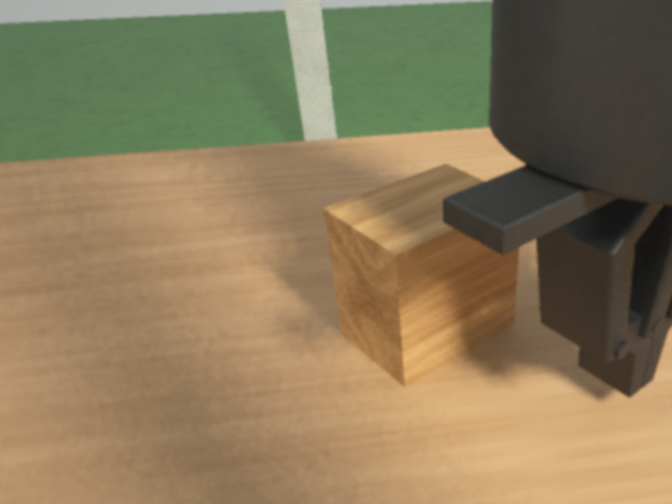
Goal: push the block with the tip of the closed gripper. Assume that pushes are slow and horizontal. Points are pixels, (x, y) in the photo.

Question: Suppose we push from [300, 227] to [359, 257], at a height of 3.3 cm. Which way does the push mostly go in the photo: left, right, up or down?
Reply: right

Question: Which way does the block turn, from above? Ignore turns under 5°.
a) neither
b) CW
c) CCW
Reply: c
